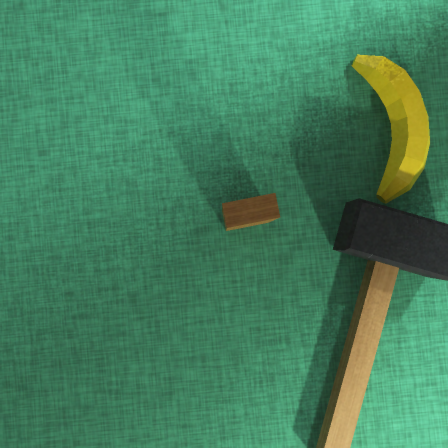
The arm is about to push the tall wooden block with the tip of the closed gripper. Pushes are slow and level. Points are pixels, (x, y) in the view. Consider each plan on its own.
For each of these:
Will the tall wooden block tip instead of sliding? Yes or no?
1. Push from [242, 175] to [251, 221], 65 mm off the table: Yes
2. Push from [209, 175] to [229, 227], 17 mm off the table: No
